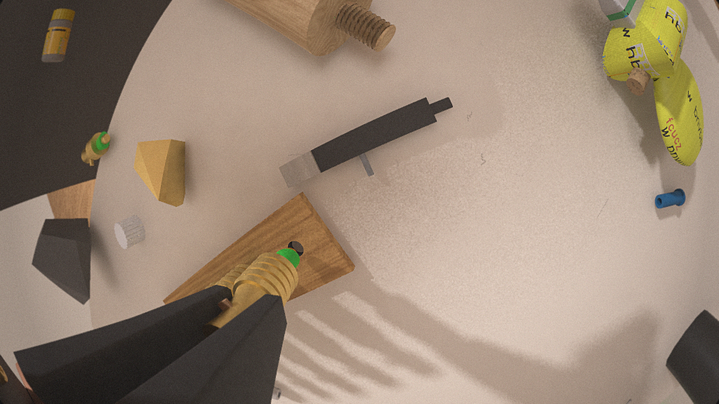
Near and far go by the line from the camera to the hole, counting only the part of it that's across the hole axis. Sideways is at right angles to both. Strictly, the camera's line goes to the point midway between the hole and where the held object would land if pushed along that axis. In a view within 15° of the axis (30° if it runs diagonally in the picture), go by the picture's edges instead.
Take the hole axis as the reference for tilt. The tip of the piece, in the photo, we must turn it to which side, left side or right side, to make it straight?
right
